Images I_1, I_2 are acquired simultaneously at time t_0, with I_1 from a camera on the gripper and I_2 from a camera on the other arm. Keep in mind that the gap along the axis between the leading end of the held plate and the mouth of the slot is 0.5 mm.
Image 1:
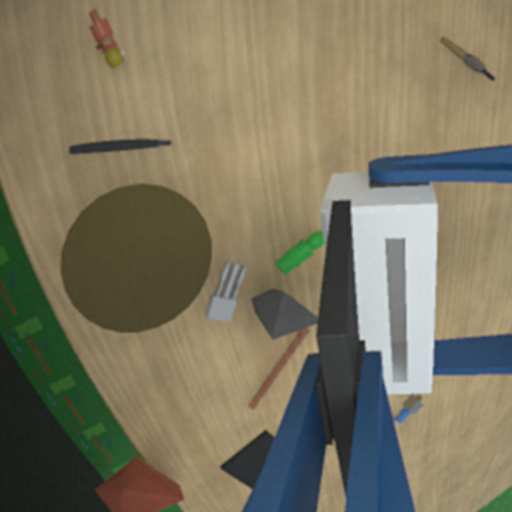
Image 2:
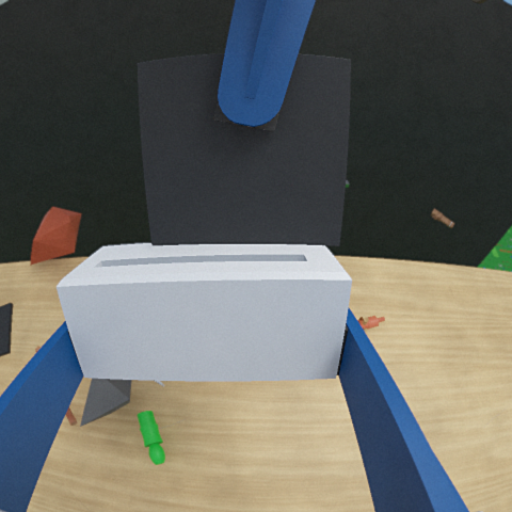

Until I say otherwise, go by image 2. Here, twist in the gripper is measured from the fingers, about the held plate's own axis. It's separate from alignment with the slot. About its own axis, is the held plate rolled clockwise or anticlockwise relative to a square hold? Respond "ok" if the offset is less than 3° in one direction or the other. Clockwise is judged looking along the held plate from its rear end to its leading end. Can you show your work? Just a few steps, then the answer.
Across its leading end, its midline runs from (154, 243) to (337, 243)
Square in the fingers, that would run from (153, 244) to (336, 242)
So it's rolled about 2° clockwise
=> ok
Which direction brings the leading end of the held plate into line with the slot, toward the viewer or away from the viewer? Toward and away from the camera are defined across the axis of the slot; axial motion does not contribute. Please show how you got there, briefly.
Image 2: leading end at (245, 241), slot at (196, 258)
Image 1: leading end at (348, 288), slot at (397, 319)
Let g be the gap along the axis, d the offset away from image 2's camera, and s the offset to the right in image 2
s ≈ 16.0 mm
In image 2 it looks 4.9 mm out along the axis: 0.95 g + 0.31 d - 0.03 s = 4.9
In image 1 it looks -16.7 mm across the axis (right is positive): -1.0 d - 0.08 s = -16.7
Solving: g = 0.6 mm, d = 15.4 mm
=> toward
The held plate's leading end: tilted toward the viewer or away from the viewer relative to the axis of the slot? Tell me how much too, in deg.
away, 3°
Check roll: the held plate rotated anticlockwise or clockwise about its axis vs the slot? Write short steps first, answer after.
Across its leading end, its midline runs from (154, 243) to (337, 243)
Matched to the slot, that would run from (153, 244) to (336, 242)
So it's rolled about 2° clockwise
=> clockwise
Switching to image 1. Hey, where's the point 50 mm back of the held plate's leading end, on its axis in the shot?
(346, 398)
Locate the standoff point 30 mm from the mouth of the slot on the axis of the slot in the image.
(399, 379)
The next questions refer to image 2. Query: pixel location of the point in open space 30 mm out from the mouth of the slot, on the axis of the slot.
(190, 159)
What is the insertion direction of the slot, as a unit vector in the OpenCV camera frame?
[0.01, 0.87, 0.49]
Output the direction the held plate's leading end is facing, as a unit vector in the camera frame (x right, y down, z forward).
[0.01, 0.84, 0.54]
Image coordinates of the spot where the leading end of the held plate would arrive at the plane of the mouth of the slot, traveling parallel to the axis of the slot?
(245, 242)
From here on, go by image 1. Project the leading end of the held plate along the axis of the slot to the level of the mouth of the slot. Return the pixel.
(348, 288)
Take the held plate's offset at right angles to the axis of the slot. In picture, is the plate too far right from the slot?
No
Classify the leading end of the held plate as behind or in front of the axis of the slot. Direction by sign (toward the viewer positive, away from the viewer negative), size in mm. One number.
13.0
